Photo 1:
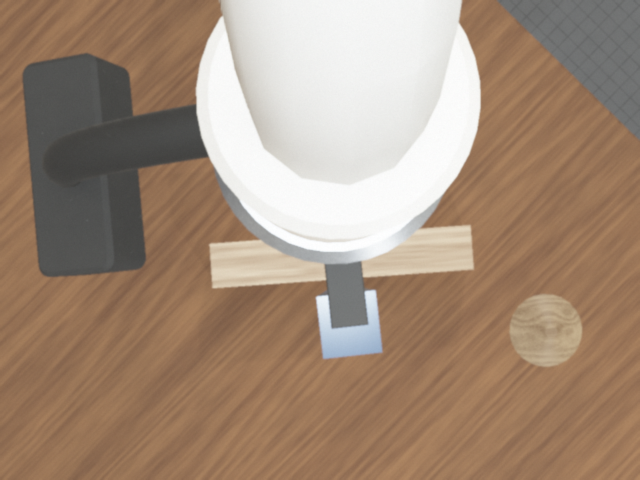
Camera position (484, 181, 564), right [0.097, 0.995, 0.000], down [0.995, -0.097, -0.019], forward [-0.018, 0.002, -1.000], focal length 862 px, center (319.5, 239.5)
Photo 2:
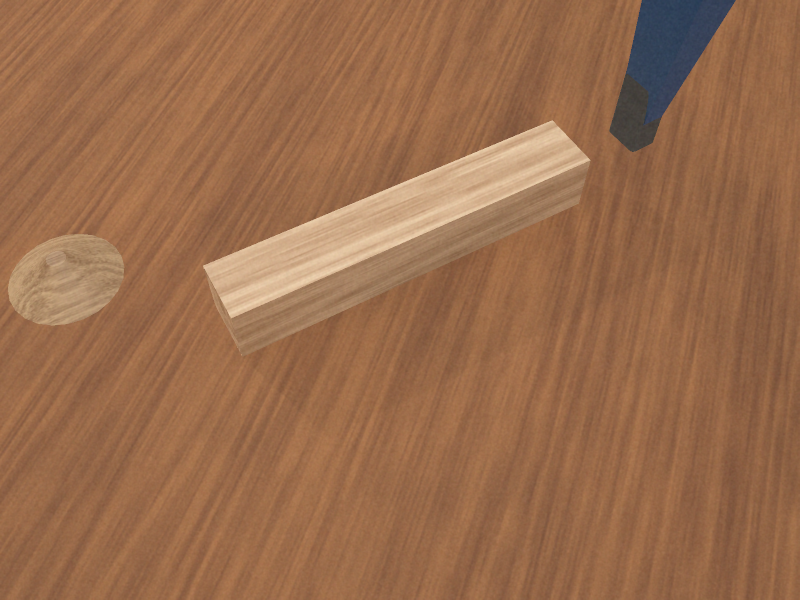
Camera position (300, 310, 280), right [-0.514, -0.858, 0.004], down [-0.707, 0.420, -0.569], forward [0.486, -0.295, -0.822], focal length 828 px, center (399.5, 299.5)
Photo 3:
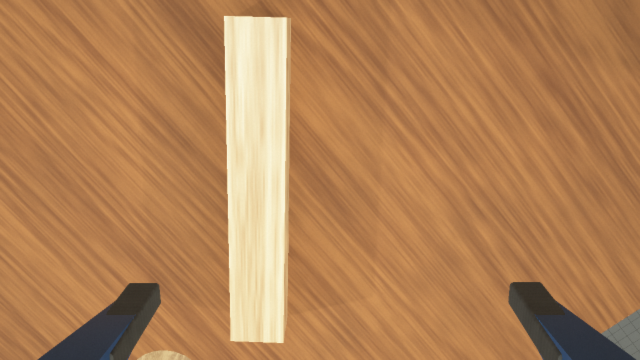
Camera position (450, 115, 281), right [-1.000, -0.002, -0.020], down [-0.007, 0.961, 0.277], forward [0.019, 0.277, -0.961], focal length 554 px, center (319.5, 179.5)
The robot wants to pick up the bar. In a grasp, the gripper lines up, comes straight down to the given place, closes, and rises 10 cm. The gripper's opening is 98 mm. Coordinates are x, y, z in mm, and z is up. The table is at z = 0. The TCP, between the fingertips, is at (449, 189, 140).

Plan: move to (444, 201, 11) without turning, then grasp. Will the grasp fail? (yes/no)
yes

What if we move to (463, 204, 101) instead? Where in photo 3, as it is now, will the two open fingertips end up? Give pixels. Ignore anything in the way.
(157, 281) and (431, 281)

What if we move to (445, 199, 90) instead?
(212, 255) and (475, 254)

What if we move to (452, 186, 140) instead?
(147, 284) and (496, 283)

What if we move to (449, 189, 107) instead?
(188, 248) and (479, 247)

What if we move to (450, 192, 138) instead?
(160, 301) and (502, 301)

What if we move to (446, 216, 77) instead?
(219, 281) and (461, 280)
